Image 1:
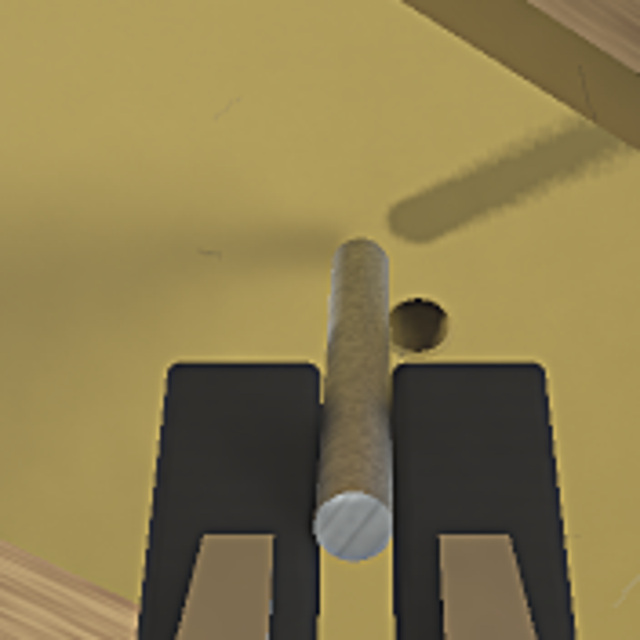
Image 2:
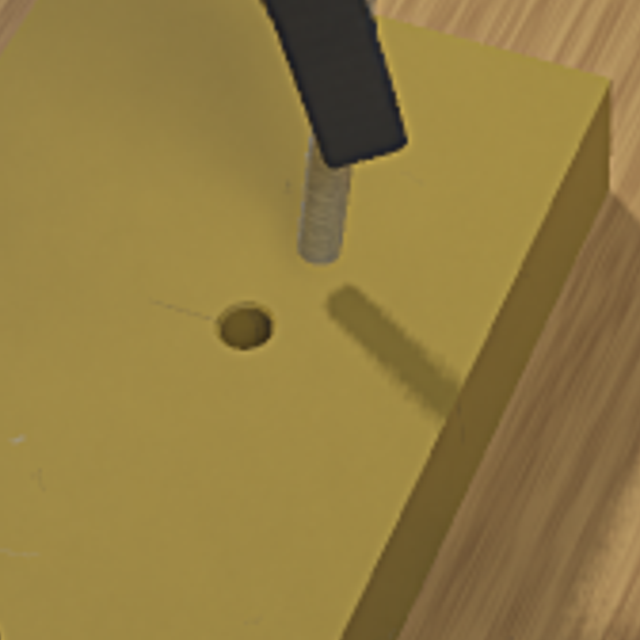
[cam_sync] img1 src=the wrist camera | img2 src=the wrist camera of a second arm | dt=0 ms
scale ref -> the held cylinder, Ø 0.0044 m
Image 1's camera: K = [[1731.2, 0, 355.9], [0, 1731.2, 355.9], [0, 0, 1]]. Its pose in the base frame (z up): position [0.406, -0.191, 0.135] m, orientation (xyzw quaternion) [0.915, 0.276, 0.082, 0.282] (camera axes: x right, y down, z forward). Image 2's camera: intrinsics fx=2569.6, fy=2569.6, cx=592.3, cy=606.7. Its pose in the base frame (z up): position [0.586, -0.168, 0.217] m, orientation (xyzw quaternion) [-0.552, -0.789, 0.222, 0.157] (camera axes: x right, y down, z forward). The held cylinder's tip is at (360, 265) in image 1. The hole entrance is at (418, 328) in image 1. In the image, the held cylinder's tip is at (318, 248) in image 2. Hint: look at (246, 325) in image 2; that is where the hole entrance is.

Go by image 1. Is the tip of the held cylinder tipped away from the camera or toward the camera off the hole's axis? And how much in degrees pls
away, 10°

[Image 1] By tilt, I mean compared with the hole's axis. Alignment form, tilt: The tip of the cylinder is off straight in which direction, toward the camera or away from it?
The tip is off straight by 10° away from the camera.

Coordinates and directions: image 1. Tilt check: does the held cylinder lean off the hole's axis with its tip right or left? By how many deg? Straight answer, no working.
0°

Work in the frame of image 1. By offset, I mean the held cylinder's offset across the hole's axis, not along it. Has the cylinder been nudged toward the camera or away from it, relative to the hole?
Toward it

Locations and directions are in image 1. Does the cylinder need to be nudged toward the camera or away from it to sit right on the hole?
Away from it
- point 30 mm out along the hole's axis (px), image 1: (428, 575)
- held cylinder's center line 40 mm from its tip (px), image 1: (353, 524)
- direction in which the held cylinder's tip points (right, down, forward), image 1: [0.01, -0.41, 0.91]
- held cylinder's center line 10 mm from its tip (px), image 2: (328, 177)
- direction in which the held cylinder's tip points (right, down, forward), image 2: [-0.17, 0.55, 0.81]
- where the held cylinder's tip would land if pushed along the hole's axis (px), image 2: (322, 274)
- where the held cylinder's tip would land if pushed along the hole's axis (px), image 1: (360, 239)

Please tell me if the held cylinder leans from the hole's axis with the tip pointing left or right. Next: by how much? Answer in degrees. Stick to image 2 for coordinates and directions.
left, 10°

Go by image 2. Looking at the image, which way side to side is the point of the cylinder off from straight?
Left

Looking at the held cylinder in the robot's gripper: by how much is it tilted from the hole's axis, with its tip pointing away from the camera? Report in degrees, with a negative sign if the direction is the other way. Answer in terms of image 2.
-1
